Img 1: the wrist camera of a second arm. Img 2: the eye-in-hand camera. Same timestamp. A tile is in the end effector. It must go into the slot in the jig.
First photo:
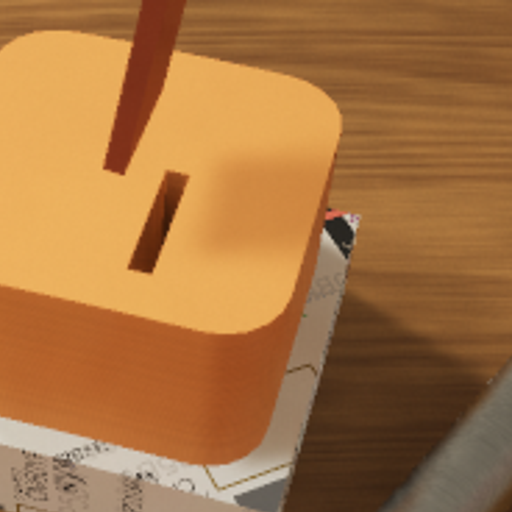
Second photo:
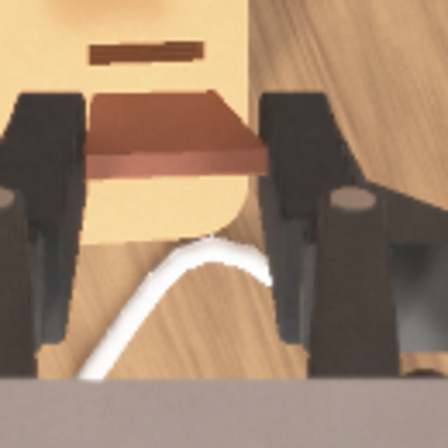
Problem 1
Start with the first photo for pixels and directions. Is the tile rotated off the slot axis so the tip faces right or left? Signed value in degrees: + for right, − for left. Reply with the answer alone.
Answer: -9
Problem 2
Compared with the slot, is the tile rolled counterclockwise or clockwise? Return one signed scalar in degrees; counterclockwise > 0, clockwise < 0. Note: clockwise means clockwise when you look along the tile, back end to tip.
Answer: 0
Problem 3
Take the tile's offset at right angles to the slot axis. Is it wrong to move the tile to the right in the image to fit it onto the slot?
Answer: No
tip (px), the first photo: [133, 128]
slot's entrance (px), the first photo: [159, 220]
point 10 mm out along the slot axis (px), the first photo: [161, 175]
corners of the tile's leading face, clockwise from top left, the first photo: [142, 84], [162, 90], [123, 176], [102, 170]
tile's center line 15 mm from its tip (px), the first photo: [152, 51]
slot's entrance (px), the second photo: [147, 52]
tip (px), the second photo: [153, 100]
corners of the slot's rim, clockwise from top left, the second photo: [87, 45], [205, 40], [205, 60], [88, 65]
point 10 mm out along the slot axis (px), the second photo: [153, 64]
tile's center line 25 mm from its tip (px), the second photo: [160, 119]
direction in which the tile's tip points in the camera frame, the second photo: [-0.06, 0.01, 1.00]
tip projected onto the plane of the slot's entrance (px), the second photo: [142, 77]
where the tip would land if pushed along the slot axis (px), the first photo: [131, 209]
